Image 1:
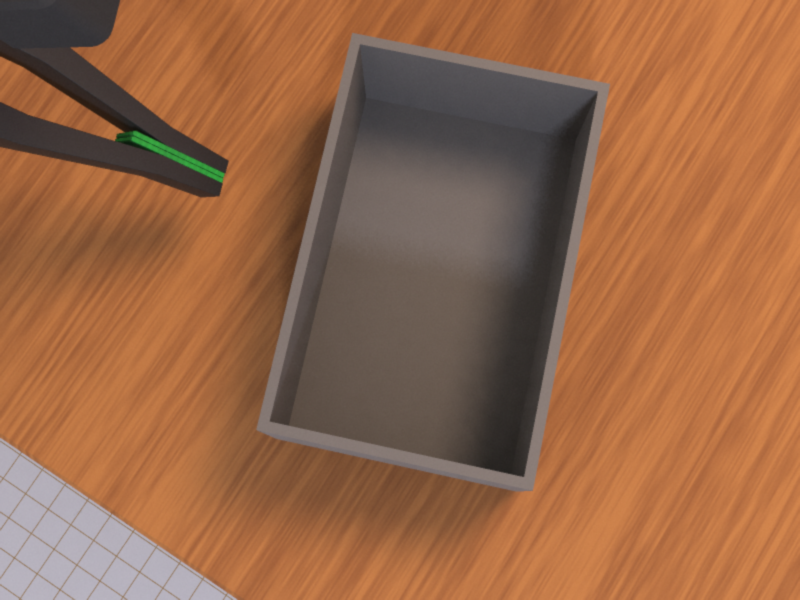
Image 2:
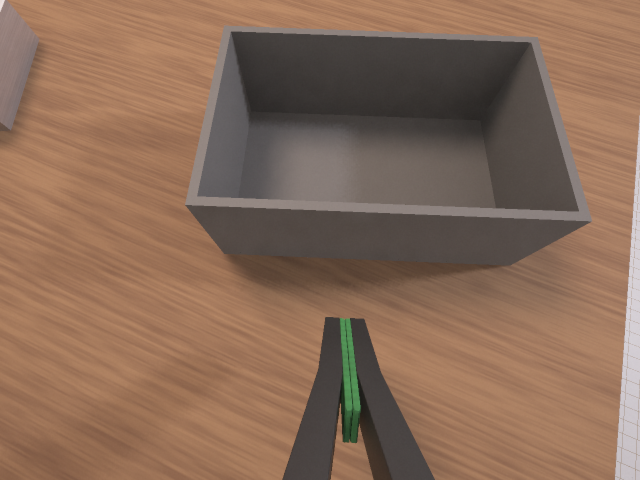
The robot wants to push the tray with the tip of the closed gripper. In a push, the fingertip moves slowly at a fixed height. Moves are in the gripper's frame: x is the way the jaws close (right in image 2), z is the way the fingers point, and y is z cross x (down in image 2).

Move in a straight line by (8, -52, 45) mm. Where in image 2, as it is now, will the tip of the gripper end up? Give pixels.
(362, 182)

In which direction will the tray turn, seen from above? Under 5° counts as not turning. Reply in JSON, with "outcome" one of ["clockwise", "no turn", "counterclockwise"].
{"outcome": "no turn"}

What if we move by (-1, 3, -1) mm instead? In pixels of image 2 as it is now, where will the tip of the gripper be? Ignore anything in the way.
(341, 340)

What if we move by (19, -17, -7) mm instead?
(399, 303)

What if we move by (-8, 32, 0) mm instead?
(319, 393)
